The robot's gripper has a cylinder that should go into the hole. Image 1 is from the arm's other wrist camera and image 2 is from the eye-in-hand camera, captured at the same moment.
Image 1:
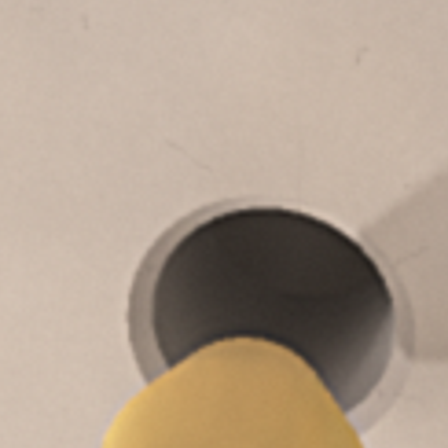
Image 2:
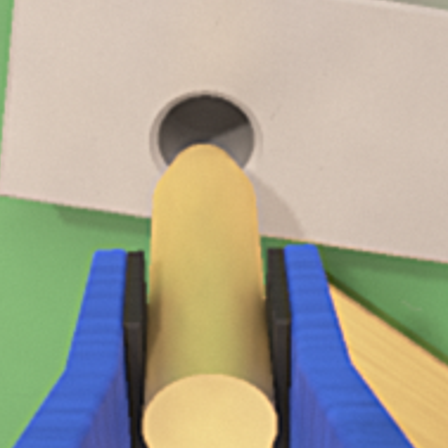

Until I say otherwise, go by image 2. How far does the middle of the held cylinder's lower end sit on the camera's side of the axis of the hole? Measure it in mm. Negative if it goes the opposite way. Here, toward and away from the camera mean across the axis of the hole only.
+0.1

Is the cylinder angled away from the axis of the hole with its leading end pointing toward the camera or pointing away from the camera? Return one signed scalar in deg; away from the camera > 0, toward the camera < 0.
-3

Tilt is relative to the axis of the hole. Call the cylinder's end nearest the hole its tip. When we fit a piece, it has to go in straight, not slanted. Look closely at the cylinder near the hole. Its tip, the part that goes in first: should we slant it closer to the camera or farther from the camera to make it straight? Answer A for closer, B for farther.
B

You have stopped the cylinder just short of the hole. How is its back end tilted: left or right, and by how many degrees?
Right, 2°

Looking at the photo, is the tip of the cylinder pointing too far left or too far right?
It's pointing too far left.
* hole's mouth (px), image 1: x=271, y=332
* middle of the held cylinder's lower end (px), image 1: x=247, y=413
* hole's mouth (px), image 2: x=205, y=143
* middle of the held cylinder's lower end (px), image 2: x=203, y=172
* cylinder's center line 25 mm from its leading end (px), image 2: x=205, y=255
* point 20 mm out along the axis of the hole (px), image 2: x=202, y=197
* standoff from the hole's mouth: 11.4 mm
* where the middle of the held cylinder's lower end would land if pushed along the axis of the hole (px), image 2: x=205, y=143
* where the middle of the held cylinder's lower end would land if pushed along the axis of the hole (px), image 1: x=270, y=333
